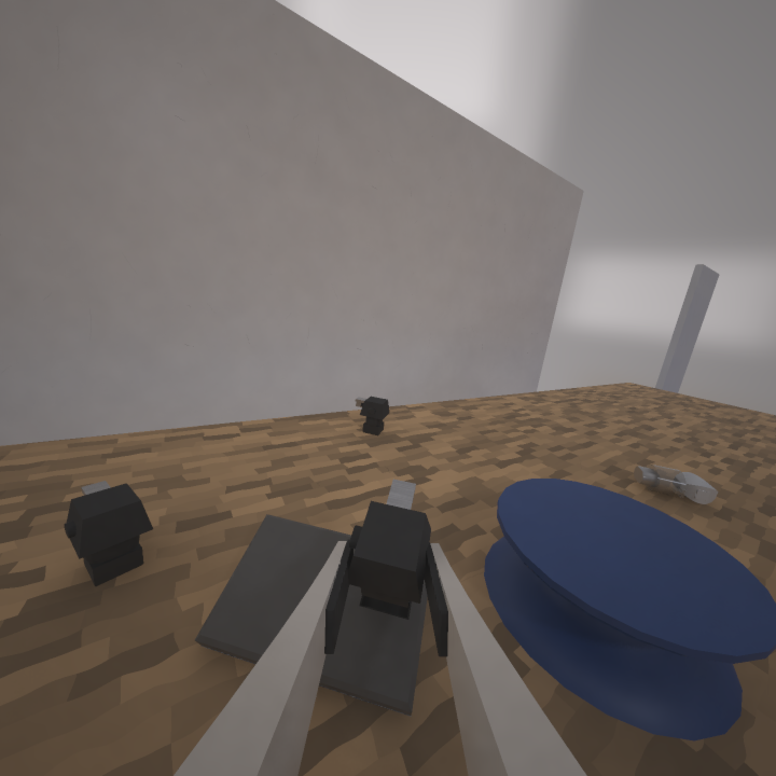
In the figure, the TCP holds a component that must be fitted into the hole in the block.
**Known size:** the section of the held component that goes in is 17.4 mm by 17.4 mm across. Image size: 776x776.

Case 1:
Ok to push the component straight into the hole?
Yes. It's lined up and straight, so guide it straight in.

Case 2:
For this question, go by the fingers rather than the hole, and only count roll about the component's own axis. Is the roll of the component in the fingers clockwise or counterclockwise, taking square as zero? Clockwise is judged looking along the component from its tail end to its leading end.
Clockwise

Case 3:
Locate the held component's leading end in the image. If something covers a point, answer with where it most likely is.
(389,577)

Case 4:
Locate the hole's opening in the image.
(389,585)

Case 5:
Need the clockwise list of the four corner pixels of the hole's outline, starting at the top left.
(374,557), (415,567), (407,617), (361,604)

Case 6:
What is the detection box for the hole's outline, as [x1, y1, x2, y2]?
[361, 557, 415, 617]

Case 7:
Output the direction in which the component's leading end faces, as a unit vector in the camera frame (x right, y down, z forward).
[-0.02, 0.77, 0.63]

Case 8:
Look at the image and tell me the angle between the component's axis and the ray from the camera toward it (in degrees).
20.5°

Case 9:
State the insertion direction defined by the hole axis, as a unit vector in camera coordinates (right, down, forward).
[-0.02, 0.77, 0.64]

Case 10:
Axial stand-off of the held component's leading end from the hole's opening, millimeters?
7.6 mm

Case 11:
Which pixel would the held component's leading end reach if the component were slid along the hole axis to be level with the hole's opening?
(389,584)

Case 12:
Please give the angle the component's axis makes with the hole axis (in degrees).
0.1°
